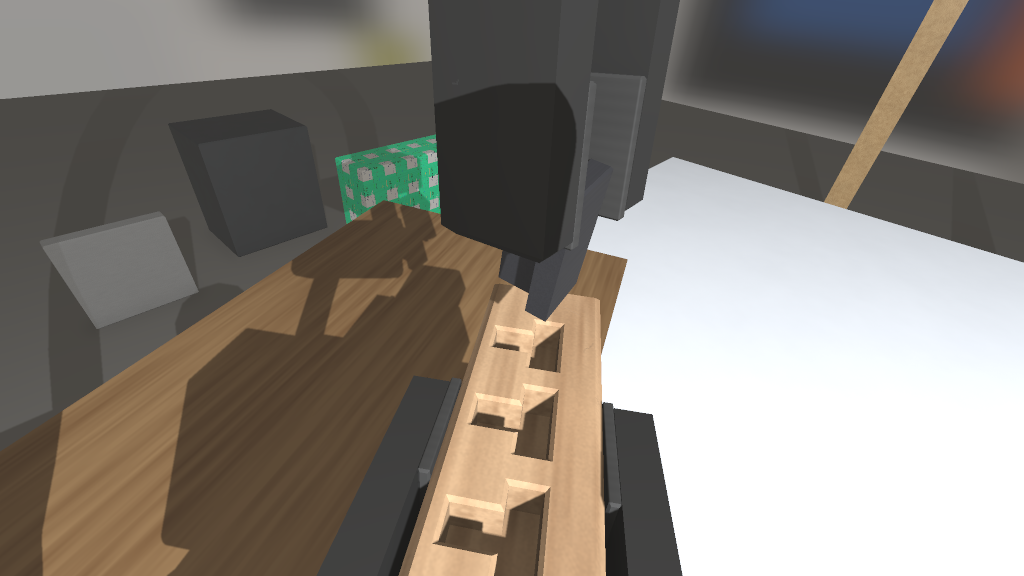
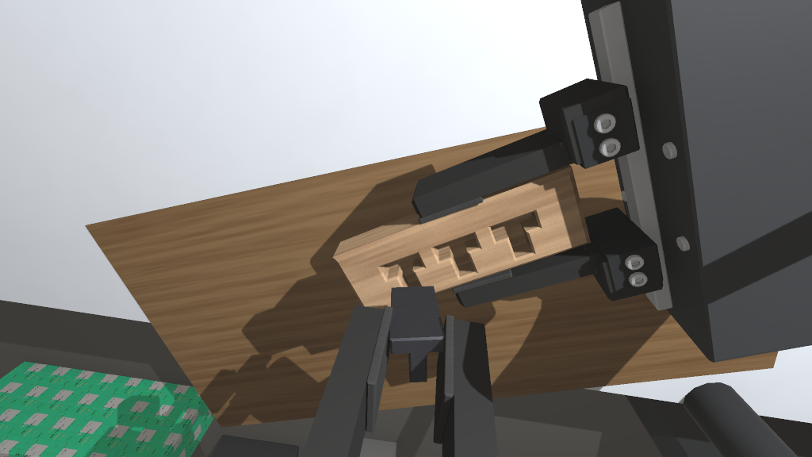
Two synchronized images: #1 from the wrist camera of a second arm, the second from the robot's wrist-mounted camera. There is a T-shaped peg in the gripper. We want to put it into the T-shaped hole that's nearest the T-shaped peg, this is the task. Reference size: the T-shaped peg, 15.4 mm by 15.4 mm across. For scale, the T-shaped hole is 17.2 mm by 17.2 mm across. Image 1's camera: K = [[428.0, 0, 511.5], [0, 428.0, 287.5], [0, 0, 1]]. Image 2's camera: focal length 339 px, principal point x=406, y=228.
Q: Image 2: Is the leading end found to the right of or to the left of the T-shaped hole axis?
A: Right
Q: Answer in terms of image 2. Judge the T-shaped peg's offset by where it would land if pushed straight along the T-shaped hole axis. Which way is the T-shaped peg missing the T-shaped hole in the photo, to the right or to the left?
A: It's missing it to the right.
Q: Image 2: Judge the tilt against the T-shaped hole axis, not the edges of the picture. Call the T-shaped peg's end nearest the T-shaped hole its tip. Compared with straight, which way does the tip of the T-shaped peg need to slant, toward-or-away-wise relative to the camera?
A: Toward the camera
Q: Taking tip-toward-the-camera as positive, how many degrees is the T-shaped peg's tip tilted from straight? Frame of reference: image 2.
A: -8 degrees
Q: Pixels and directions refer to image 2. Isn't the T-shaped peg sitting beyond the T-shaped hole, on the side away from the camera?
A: No
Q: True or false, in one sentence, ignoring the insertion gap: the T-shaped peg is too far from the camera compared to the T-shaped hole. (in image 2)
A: False, it is not too far from the camera.
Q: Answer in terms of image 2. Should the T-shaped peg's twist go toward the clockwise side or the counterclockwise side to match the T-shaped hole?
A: counterclockwise
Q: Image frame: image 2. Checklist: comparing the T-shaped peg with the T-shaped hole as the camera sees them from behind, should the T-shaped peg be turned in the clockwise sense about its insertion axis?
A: No
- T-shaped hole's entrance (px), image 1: x=526, y=340
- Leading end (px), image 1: x=531, y=287
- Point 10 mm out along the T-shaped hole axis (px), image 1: x=530, y=311
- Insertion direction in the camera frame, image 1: [-0.07, 0.81, 0.59]
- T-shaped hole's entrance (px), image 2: x=406, y=277
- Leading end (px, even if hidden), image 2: x=412, y=304
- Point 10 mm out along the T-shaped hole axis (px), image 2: x=405, y=291
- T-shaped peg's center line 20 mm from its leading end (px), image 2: x=415, y=337
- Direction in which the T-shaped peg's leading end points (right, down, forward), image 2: [-0.03, -0.31, 0.95]
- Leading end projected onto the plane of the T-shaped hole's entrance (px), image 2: x=414, y=275
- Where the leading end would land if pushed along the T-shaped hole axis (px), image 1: x=524, y=350
